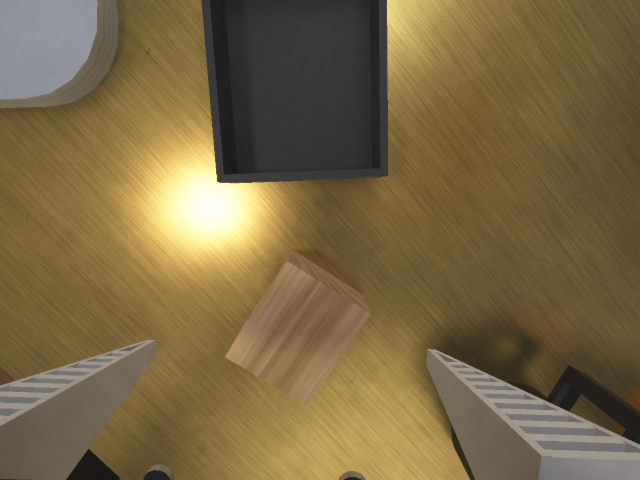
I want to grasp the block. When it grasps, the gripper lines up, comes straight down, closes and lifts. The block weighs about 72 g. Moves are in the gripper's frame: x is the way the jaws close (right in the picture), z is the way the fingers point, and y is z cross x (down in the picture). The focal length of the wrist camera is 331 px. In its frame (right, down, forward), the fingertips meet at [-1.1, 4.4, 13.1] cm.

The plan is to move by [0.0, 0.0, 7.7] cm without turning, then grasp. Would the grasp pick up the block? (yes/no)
yes
